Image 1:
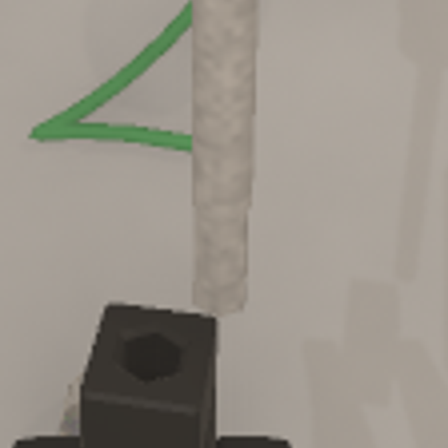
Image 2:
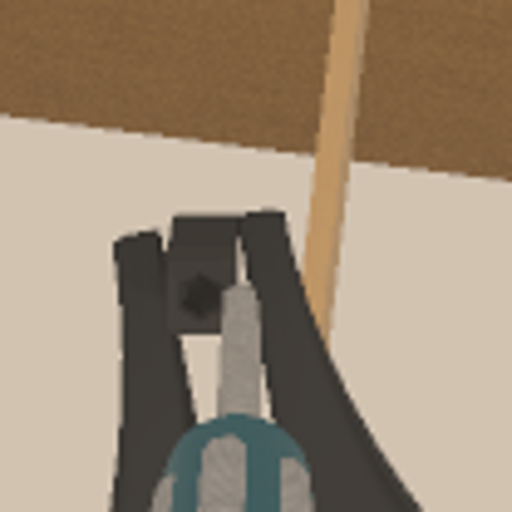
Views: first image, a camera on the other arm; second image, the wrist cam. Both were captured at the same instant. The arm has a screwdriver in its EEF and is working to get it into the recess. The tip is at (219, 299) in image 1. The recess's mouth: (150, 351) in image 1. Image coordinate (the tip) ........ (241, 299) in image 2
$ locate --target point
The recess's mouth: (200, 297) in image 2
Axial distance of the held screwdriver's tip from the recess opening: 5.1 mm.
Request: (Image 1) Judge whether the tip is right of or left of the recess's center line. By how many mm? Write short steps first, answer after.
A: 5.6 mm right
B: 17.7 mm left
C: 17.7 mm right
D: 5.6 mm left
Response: Tip at (219, 299), recess at (150, 351)
Gap along the axis ≈ 5.1 mm
Pushed straight in, it lands at (218, 348)
Its miss has a component of 68.4 px right
Scale that way ≈ 12.27 px/mm
Offset = 68.4 / 12.27 = 5.6 mm
Answer: A

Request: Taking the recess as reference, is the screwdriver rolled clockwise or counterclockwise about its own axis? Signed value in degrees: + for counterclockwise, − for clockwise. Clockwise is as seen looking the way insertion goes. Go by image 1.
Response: 2

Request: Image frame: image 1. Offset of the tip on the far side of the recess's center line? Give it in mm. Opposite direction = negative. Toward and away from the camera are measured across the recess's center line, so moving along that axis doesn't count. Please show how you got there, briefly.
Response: Image 1: tip at (219, 299), recess at (150, 351)
Image 2: tip at (241, 299), recess at (200, 297)
Let g be the gap along the axis, d the offset away from image 1's camera, and s the offset to the right in image 1
s ≈ 5.6 mm
In image 1 it looks 3.9 mm out along the axis: 0.71 g + 0.7 d - 0.02 s = 3.9
In image 2 it looks -0.3 mm out along the axis: 0.3 g - 0.92 d - 0.24 s = -0.3
Solving: g = 5.1 mm, d = 0.5 mm
Answer: 0.5

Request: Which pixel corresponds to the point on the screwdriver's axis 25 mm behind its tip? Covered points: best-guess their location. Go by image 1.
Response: (224, 32)

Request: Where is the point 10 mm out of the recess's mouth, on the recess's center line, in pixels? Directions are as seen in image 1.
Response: (149, 254)

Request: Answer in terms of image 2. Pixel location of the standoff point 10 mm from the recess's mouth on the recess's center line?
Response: (197, 321)

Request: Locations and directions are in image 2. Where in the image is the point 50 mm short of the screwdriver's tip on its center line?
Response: (237, 456)

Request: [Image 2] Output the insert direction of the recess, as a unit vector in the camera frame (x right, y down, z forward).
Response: [0.01, -0.07, 1.00]

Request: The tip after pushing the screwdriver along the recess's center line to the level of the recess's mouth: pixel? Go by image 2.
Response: (241, 287)
